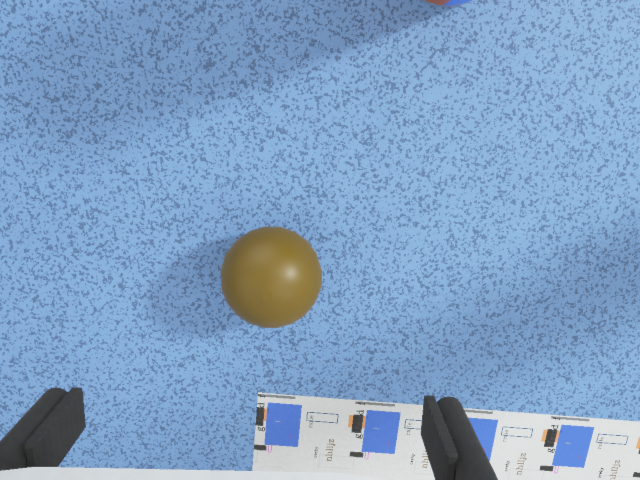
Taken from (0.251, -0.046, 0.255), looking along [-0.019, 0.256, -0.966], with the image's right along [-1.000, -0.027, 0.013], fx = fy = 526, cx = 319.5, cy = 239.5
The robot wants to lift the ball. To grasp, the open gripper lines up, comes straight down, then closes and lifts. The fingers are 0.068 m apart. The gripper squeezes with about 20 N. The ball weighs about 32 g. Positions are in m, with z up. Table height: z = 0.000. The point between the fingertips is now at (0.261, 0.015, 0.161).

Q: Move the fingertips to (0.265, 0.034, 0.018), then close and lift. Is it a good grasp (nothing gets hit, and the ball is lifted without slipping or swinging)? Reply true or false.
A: true

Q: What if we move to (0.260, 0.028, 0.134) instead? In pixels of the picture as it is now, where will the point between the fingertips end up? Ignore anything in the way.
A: (269, 392)

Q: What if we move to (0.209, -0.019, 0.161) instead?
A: (529, 250)

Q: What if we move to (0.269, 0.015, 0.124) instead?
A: (239, 331)

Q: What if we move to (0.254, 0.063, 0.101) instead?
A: (294, 434)
